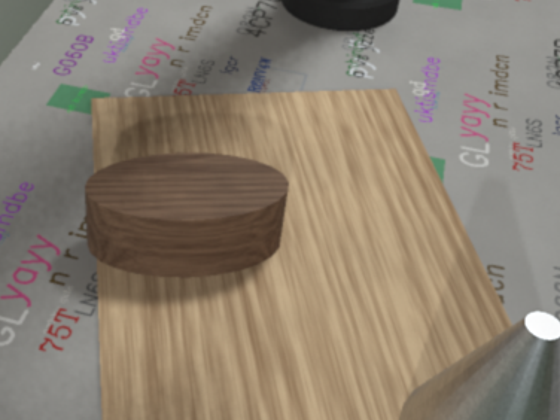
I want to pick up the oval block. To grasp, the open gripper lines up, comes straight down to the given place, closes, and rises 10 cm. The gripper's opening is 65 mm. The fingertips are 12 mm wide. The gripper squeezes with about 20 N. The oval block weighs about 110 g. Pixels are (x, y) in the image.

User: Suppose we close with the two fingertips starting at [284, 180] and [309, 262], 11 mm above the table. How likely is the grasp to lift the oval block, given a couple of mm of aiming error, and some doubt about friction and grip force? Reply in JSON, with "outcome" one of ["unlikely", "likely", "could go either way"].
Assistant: {"outcome": "unlikely"}
